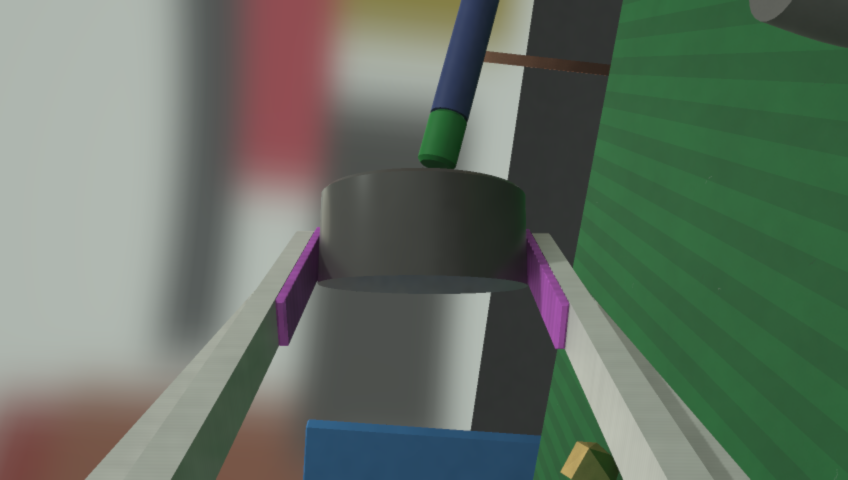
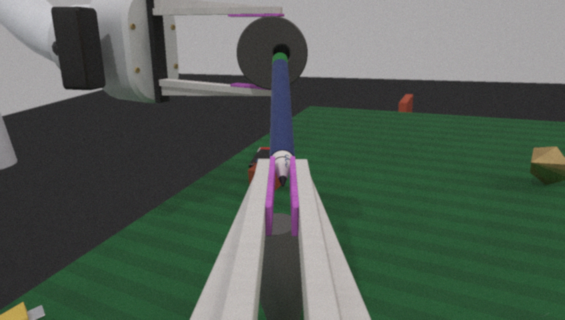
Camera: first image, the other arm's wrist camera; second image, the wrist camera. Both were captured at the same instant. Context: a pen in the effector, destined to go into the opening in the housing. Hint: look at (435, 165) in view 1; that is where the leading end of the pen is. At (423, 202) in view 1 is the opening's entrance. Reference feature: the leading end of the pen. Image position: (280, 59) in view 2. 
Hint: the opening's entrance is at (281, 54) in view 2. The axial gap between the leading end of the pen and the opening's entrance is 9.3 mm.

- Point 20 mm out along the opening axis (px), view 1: (424, 127)
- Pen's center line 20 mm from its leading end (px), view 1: (454, 94)
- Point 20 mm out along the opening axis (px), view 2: (281, 56)
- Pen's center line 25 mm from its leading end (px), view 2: (280, 73)
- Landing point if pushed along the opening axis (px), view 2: (280, 58)
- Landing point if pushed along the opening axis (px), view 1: (435, 201)

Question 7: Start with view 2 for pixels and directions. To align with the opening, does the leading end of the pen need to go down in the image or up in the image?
Up

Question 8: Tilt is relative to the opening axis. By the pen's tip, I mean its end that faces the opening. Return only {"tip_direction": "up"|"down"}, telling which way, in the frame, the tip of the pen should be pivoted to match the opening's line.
{"tip_direction": "down"}

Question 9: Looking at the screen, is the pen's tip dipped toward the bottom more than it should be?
No

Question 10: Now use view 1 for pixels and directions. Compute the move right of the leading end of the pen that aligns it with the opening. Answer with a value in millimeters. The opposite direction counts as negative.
-3

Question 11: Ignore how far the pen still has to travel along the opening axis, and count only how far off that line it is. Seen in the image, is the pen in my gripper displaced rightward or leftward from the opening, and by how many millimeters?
Rightward, 3 mm
